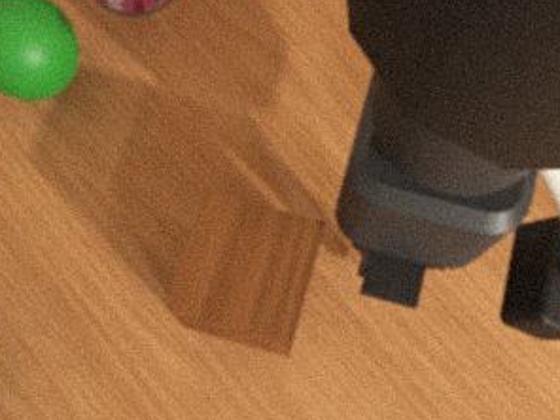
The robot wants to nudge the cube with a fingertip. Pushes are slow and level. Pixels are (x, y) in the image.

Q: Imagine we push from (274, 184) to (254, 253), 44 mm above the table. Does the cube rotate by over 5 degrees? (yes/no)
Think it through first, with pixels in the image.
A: In the image, it goes mostly down.
The center of mass is at (249, 279). Projected to the push's height, it's at (248, 273).
The push's line passes through the center of mass.
Pushing down, through the center of mass, slides it with almost no turn.
Answer: no
